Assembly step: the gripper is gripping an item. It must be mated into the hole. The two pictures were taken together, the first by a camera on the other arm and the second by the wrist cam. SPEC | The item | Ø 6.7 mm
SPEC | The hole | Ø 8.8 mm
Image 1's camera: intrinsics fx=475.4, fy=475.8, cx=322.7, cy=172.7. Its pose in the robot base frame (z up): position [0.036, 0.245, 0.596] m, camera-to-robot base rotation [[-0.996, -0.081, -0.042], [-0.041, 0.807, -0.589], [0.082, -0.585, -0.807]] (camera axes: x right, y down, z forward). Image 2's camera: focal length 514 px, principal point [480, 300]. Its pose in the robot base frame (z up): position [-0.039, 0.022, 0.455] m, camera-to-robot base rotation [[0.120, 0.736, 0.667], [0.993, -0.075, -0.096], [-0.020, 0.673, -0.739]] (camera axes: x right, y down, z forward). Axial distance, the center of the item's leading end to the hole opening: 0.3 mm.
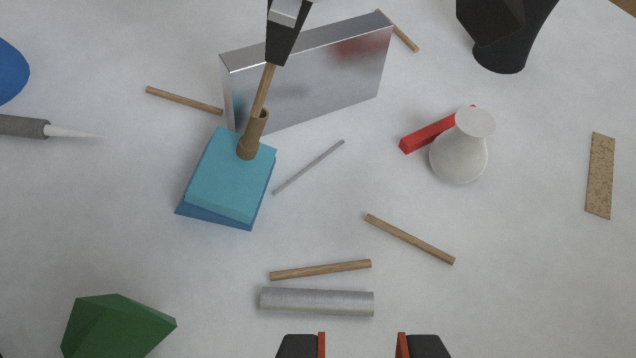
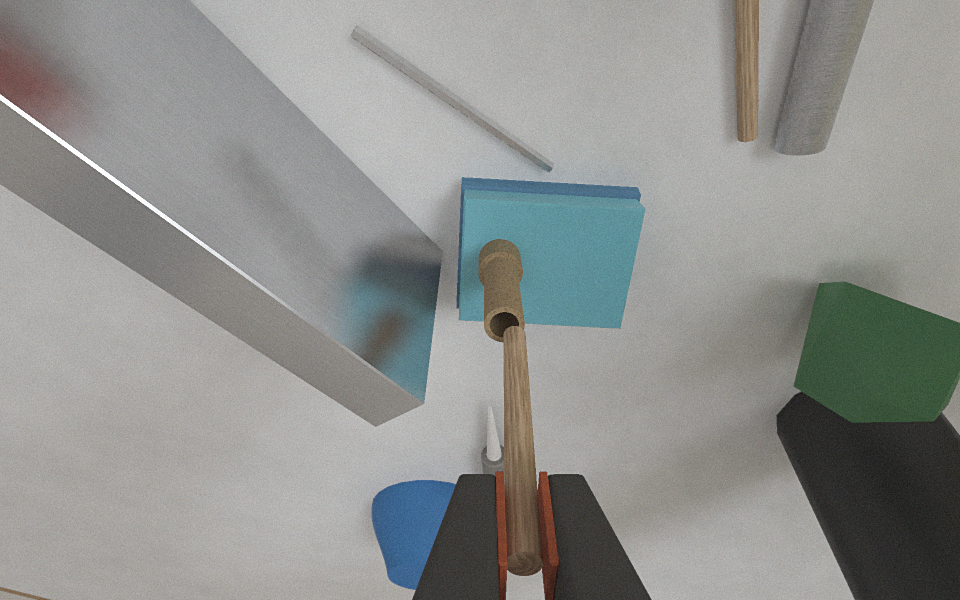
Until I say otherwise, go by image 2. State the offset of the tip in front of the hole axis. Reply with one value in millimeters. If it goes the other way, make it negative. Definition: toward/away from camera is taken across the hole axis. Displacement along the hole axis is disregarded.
-3.8
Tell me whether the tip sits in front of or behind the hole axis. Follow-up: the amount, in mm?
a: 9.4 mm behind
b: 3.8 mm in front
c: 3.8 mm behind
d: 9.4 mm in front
c
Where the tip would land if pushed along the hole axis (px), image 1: [254, 114]
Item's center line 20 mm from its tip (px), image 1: [261, 95]
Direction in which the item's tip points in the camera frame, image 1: [-0.32, 0.54, 0.78]
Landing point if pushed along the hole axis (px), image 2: [514, 334]
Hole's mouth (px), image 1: [260, 112]
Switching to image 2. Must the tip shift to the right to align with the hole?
No
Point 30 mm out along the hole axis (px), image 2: [508, 386]
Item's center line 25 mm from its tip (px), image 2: [516, 387]
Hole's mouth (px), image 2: [504, 324]
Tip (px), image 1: [254, 114]
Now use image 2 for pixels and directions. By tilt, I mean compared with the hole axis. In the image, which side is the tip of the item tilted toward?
Right
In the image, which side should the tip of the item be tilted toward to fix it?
Left
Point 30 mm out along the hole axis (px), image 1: [270, 85]
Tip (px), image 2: [514, 335]
